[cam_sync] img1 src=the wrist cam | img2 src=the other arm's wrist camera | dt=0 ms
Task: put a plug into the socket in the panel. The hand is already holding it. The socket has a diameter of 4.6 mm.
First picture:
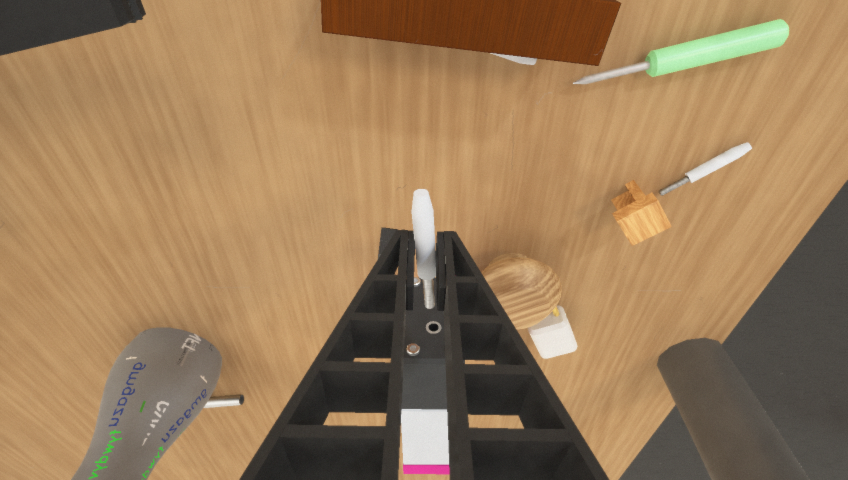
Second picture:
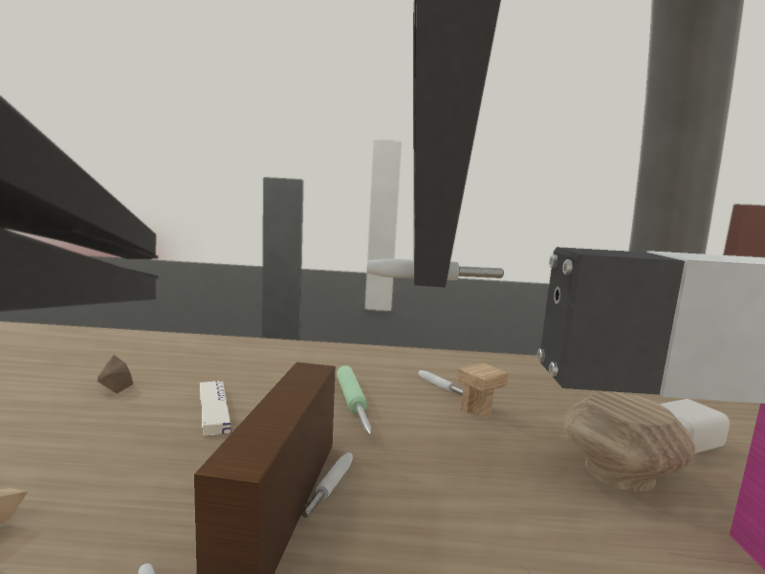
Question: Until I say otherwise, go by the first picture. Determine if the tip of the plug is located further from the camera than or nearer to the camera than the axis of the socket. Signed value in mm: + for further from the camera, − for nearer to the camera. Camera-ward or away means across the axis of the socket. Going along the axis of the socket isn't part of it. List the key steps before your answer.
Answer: The first picture: tip at (429, 306), socket at (433, 327)
The second picture: tip at (502, 273), socket at (557, 295)
Let g be the gap along the axis, d the offset away from the first picture's camera, and s the offset to the right in the first picture
s ≈ -1.8 mm
In the first picture it looks 8.2 mm out along the axis: 0.63 g + 0.78 d + 0.01 s = 8.2
In the second picture it looks 20.4 mm out along the axis: 0.94 g + 0.07 d + 0.32 s = 20.4
Solving: g = 22.9 mm, d = -8.0 mm
Answer: -8.0

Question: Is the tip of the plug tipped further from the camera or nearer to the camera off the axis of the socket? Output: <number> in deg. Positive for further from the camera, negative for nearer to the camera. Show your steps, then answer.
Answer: If it were straight, the plug would be seen about 42° from end-on
It's seen about 42° from end-on
Its tail end leans 42 - 42 = 0°
Answer: 0

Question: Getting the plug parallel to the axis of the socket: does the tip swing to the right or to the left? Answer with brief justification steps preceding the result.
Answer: Tip at (429, 306)
50 mm back along its center line: (421, 200)
If it were straight, that would be at (433, 200)
The difference has a component of 11.4 px to the left
At about 3.12 px/mm, that's 11.4 / 3.12 = 3.7 mm
Its tail end leans asin(3.7 / 50) = 4° that way, so its tip points to the right
Answer: left
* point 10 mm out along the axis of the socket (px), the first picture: (434, 312)
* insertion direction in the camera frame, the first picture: [-0.01, 0.77, 0.64]
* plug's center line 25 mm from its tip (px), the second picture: (439, 270)
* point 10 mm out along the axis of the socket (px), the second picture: (531, 293)
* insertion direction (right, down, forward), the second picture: [1.00, 0.06, -0.02]
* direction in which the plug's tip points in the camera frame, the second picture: [1.00, 0.04, 0.05]
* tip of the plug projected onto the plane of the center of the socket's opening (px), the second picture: (561, 276)
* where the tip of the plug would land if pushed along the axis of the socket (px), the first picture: (428, 341)

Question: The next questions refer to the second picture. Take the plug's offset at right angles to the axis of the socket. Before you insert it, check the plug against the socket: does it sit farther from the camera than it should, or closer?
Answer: Closer
